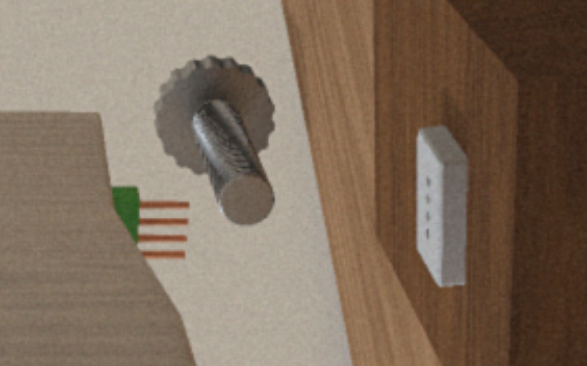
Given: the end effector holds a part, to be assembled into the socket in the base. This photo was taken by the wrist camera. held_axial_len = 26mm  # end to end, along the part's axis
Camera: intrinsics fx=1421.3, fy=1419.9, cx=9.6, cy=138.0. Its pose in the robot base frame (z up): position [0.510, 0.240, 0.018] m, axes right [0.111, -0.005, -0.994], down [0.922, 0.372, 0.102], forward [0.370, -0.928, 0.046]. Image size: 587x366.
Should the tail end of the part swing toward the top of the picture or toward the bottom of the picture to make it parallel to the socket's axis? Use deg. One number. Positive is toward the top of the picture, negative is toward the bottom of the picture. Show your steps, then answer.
Tip at (187, 230)
10 mm back along its center line: (109, 229)
If it were straight, that would be at (110, 237)
The difference has a component of 7.9 px toward the top of the picture
At about 7.72 px/mm, that's 7.9 / 7.72 = 1.0 mm
Its tail end leans asin(1.0 / 10) = 6° that way, so its tip points toward the bottom of the picture
So: -6

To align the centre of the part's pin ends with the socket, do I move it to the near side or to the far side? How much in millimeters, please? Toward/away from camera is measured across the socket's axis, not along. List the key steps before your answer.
Tip at (187, 230), socket at (427, 207)
Gap along the axis ≈ 30.9 mm
Pushed straight in, it lands at (427, 206)
Its miss has a component of 0.3 px to the far side
Scale that way ≈ 1.87 px/mm
Offset = 0.3 / 1.87 = 0.2 mm
So: 0.2 mm to the near side

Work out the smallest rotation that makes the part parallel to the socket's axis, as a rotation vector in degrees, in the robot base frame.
[0, 7, 0]

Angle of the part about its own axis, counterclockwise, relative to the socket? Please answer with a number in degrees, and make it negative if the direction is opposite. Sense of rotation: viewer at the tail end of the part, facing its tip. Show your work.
Across its tip, its midline runs from (184, 257) to (189, 202)
Matched to the socket, that would run from (185, 259) to (188, 200)
So it's rolled about 5° clockwise
So: -5

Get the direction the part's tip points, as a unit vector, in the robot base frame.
[0.12, -0.01, -0.99]
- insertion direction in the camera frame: [0.99, -0.10, -0.05]
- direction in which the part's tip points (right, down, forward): [1.00, 0.00, 0.00]
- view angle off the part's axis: 83°
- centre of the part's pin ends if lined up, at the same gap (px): (187, 230)
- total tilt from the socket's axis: 7°
